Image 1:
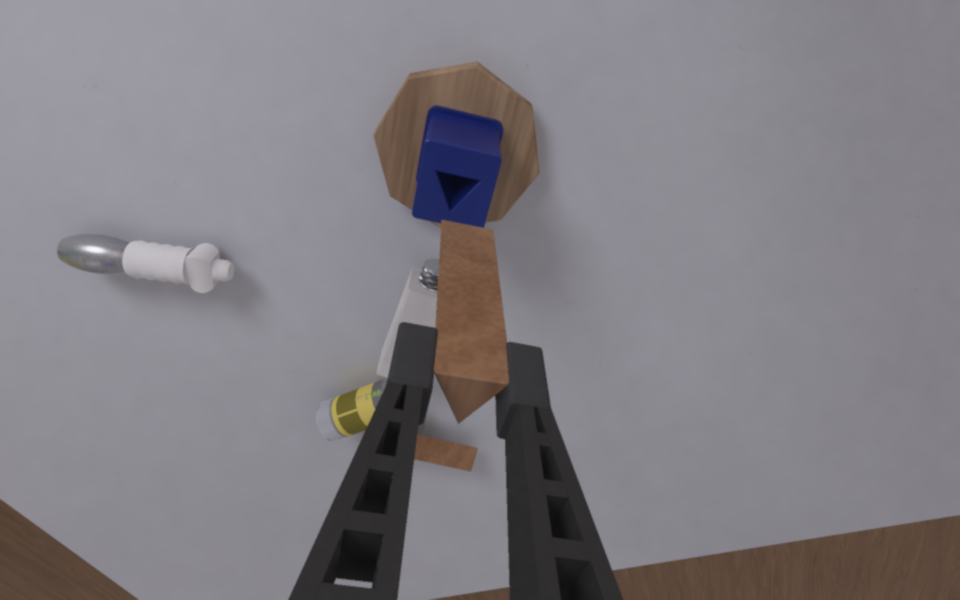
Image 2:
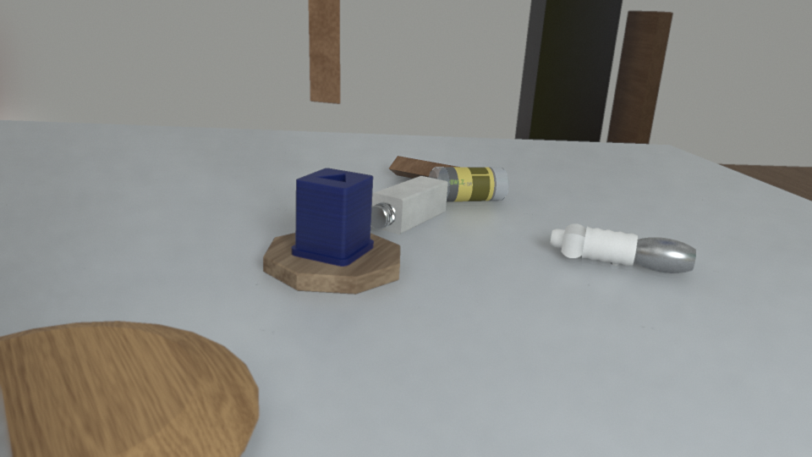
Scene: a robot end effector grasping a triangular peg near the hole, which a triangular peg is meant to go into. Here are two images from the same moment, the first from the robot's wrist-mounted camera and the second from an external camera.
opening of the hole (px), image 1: [455, 188]
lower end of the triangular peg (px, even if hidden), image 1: [464, 237]
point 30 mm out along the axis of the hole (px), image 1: [452, 222]
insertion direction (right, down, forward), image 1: [0.00, -0.57, 0.82]
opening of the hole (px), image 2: [335, 177]
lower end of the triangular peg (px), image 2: [329, 101]
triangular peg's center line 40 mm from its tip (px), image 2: [329, 20]
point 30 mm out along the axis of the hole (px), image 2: [337, 120]
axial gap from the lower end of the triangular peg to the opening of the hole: 39.3 mm
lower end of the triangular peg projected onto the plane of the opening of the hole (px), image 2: [327, 176]
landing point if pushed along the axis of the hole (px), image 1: [466, 190]
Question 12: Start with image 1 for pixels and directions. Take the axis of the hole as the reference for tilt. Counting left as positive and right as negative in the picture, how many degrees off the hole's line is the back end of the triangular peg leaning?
-2.0°
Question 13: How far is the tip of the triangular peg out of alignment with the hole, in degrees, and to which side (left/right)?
2.0 degrees, left
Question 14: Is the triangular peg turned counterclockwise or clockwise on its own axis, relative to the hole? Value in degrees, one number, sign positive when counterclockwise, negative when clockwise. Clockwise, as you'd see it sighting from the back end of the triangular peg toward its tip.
0.0
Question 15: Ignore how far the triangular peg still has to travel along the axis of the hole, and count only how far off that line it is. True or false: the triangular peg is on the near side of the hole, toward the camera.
False
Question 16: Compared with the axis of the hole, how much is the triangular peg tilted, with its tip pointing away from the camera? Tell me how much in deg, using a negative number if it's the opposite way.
+0.6
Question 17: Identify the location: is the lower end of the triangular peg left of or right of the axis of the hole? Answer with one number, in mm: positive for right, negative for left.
+4.6
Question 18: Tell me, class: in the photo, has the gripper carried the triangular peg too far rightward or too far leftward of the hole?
It has carried it too far rightward.
